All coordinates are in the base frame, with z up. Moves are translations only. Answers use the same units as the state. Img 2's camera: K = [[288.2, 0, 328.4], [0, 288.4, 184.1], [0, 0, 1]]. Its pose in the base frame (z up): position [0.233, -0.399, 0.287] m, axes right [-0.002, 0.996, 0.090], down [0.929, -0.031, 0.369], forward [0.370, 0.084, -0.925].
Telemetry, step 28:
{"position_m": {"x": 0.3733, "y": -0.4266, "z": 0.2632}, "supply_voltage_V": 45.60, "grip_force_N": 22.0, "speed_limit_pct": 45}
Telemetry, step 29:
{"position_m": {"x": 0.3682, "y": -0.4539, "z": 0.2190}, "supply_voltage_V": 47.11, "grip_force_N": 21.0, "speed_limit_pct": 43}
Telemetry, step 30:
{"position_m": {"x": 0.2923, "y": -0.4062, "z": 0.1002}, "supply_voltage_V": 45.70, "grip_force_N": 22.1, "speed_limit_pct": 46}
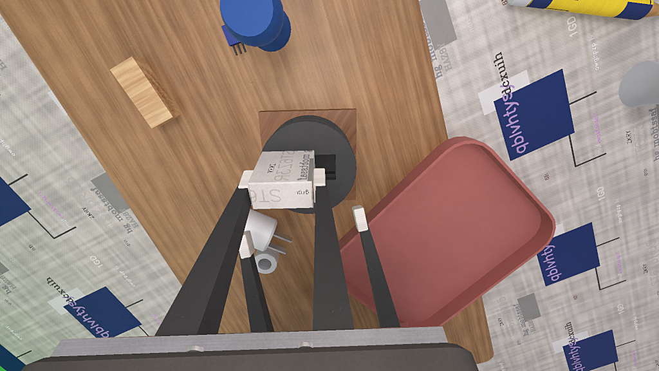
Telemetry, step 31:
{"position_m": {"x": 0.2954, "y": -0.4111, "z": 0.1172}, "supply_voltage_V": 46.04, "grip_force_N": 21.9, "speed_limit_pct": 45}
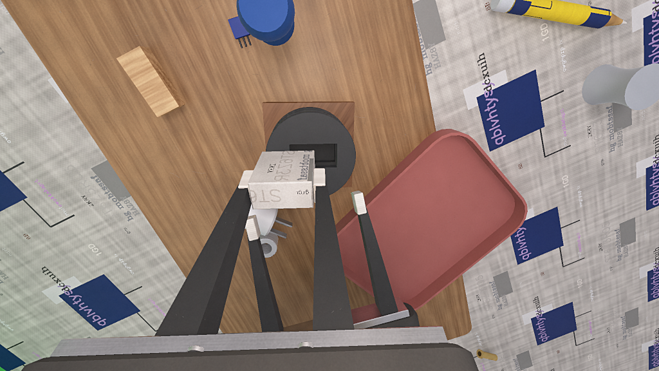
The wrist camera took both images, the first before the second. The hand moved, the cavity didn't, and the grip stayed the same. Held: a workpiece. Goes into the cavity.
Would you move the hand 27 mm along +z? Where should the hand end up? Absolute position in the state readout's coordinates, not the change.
{"x": 0.2954, "y": -0.4111, "z": 0.1442}

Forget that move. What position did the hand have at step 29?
{"x": 0.3682, "y": -0.4539, "z": 0.2190}

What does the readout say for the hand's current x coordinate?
0.2954 m
